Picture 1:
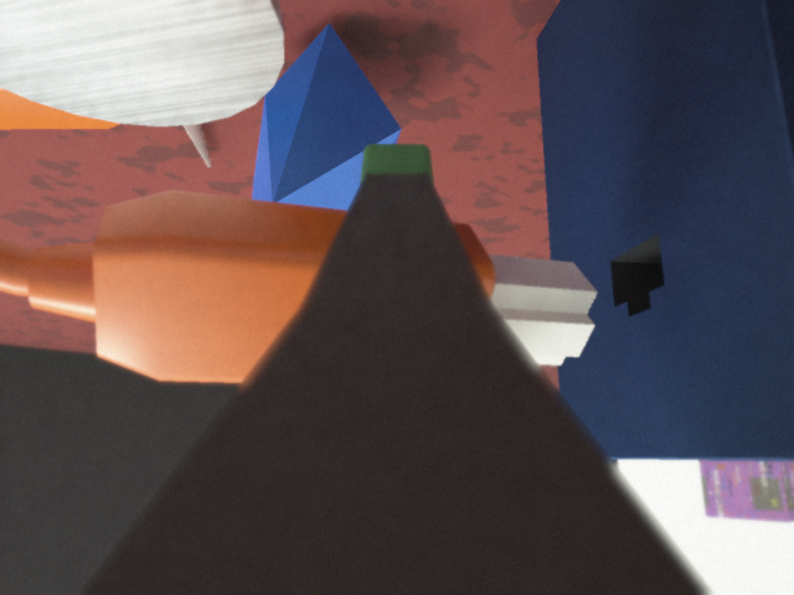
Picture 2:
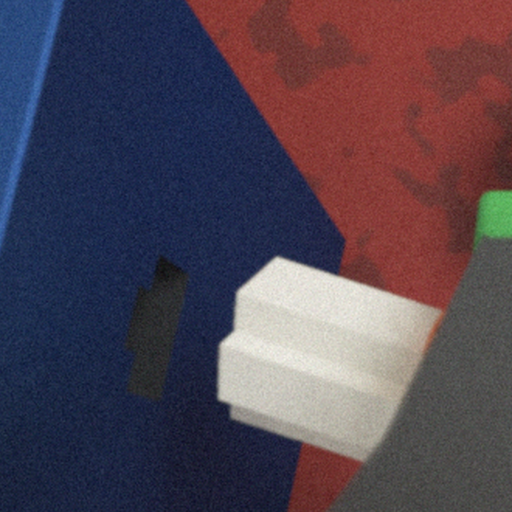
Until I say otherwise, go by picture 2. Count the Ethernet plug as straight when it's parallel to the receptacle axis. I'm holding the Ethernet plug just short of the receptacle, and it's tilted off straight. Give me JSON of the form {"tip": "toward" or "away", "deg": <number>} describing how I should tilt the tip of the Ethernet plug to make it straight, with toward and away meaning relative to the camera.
{"tip": "toward", "deg": 2}
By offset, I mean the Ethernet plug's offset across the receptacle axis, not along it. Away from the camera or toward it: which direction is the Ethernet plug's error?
Toward the camera.
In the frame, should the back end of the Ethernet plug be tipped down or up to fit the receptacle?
up
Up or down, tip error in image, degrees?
Up 7°
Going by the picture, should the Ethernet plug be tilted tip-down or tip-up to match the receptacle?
tip-down
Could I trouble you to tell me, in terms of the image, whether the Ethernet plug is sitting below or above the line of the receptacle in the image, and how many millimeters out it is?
Above, 0.8 mm
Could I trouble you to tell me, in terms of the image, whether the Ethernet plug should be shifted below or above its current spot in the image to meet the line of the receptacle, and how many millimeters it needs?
Below, 0.8 mm
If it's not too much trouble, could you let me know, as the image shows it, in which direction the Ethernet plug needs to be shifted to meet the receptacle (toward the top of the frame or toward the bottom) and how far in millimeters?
Toward the bottom of the frame, 0.8 mm
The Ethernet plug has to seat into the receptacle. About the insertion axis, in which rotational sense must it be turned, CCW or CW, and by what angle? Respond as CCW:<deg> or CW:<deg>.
CW:41
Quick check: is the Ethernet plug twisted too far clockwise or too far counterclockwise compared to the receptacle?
counterclockwise
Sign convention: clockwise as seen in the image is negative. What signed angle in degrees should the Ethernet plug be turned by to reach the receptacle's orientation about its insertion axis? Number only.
-41
